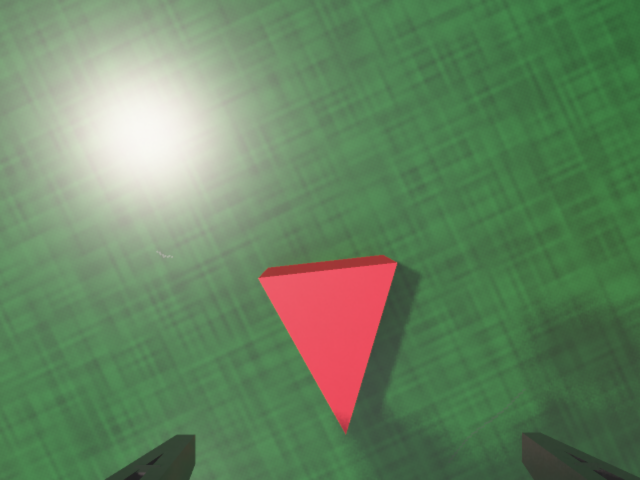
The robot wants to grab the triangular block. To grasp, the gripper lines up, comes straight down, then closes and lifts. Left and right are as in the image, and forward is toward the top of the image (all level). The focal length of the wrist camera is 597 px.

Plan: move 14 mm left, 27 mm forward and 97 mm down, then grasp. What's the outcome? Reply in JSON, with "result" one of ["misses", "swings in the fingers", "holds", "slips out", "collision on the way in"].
{"result": "holds"}

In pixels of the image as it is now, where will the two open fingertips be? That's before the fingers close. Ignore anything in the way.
(210, 285) and (404, 285)

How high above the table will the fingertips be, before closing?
19 mm

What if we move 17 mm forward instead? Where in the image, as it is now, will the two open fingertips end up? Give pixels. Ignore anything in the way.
(195, 379) and (522, 377)

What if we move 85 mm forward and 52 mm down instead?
(226, 121) and (469, 121)

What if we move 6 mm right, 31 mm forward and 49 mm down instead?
(245, 293) and (489, 292)

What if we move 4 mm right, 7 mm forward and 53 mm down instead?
(240, 364) and (477, 362)
